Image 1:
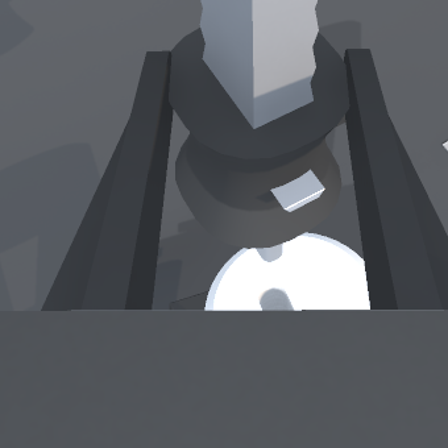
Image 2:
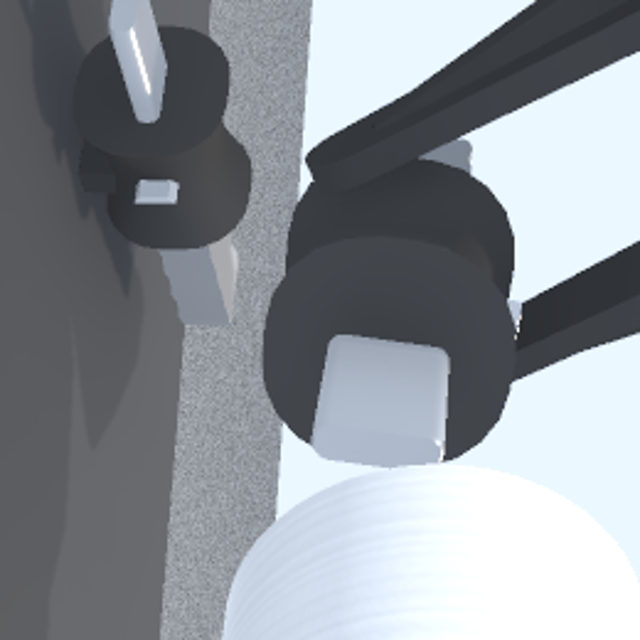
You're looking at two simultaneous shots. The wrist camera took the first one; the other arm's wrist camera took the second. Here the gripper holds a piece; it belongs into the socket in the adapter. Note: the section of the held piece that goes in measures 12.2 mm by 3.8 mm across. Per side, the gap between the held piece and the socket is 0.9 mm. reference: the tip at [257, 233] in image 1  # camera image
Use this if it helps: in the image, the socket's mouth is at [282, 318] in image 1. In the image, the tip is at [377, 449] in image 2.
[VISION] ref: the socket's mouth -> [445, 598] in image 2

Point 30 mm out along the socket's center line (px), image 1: [267, 236]
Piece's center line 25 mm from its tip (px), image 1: [257, 150]
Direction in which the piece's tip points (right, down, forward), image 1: [0.02, 0.66, 0.75]
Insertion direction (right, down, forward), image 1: [0.12, 0.66, 0.74]
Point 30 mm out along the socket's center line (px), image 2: [441, 400]
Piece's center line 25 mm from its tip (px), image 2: [391, 331]
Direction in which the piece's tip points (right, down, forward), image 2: [-0.04, 0.62, -0.78]
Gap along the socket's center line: 21.7 mm
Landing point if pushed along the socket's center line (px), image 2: [372, 598]
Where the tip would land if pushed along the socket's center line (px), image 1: [269, 291]
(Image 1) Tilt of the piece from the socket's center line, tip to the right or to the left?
Left
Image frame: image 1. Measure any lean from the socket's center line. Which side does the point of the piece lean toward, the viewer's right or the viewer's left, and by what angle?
The viewer's left, 5°
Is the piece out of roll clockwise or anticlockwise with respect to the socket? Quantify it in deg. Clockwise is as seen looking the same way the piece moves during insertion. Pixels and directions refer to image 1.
8 degrees anticlockwise
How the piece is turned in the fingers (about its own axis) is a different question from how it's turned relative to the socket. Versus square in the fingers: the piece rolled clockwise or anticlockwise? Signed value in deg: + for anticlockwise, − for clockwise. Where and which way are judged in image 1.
+30
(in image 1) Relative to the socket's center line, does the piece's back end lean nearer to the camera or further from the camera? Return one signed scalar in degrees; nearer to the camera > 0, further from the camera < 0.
+1
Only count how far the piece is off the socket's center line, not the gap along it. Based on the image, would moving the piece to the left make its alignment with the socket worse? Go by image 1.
Yes
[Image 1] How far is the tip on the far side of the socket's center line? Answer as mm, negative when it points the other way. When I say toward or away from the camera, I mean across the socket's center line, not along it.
+5.8
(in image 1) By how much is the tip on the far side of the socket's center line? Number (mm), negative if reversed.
+5.8
